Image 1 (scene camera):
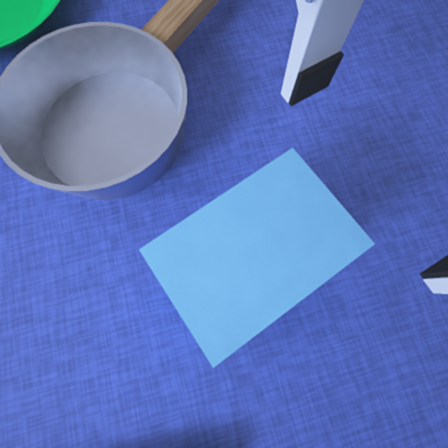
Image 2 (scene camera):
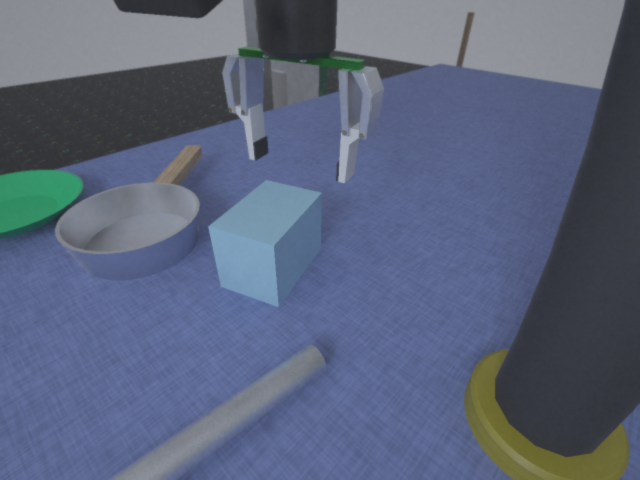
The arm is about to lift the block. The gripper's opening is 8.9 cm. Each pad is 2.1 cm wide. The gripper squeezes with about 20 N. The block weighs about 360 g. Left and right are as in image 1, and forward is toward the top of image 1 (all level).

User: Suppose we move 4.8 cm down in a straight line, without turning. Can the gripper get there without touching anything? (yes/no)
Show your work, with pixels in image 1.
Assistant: Path of the gripper's tip: [369, 171] to [328, 206]
Height above the table: 8.7 cm to 3.8 cm
Nothing is in the way.
Answer: yes
